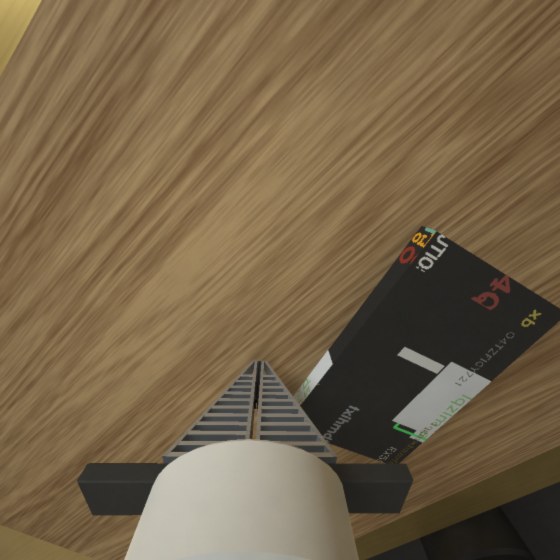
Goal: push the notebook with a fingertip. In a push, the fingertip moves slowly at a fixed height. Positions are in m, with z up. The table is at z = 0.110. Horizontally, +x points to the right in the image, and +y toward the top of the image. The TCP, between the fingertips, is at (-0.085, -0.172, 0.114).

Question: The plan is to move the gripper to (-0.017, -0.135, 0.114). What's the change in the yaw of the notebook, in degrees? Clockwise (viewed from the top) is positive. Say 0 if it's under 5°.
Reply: 13
